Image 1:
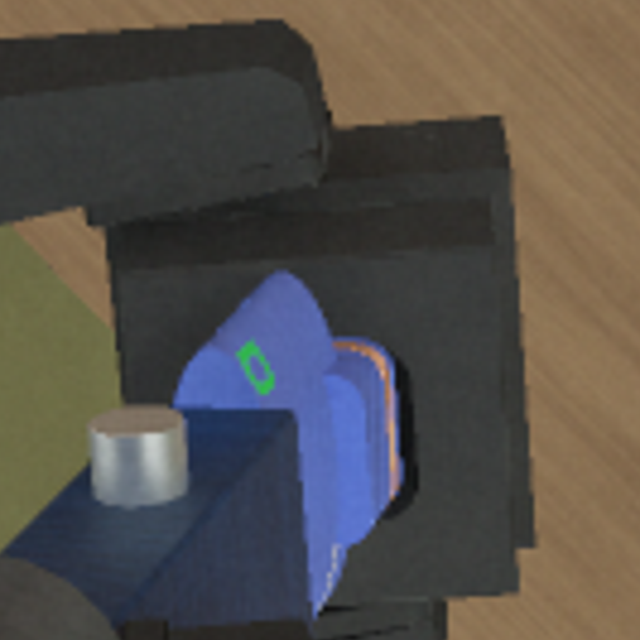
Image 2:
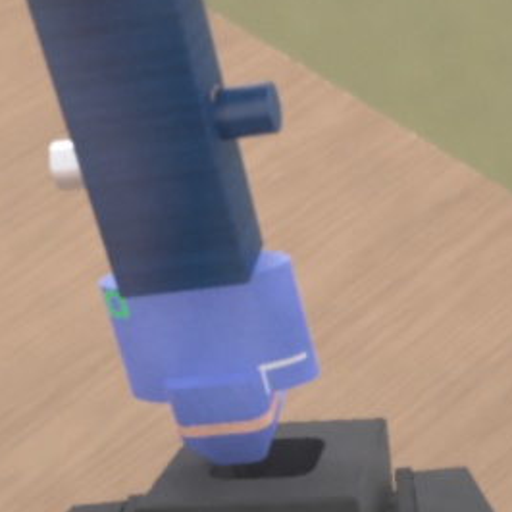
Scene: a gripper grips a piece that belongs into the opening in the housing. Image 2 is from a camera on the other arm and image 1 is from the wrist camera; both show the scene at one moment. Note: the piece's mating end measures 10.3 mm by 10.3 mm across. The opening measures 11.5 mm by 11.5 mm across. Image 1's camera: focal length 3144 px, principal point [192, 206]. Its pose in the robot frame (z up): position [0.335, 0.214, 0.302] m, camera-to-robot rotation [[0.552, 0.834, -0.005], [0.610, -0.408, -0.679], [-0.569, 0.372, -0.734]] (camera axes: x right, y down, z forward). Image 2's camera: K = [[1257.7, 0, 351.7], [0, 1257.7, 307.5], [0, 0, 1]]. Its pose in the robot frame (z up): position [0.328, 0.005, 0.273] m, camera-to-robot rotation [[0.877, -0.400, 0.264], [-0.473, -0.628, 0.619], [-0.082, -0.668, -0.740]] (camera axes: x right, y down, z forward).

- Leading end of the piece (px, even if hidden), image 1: [331, 397]
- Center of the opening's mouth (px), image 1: [320, 437]
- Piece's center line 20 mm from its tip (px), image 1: [237, 513]
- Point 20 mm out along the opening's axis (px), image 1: [318, 573]
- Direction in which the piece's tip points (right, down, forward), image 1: [0.30, -0.26, 0.92]
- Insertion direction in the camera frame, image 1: [0.05, -0.30, 0.95]
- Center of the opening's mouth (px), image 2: [268, 457]
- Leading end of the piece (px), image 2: [242, 447]
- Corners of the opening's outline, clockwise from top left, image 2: [229, 440], [329, 436], [311, 476], [203, 480]
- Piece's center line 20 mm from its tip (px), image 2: [197, 286]
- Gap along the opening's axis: 1.0 mm
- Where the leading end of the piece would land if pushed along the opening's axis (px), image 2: [244, 455]
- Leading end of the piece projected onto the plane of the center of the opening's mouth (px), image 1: [331, 391]
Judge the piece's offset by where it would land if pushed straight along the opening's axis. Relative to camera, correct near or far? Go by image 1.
Far
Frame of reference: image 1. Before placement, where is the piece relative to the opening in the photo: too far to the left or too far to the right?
It's too far to the right.
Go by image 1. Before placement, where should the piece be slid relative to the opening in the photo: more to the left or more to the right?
It should be slid more to the left.
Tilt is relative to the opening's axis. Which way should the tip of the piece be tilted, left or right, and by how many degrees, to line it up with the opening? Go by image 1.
Left, 15 degrees
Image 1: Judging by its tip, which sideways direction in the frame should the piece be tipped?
Left
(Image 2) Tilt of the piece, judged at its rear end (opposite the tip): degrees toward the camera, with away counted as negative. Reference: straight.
13°
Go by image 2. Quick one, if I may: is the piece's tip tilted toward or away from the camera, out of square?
Away
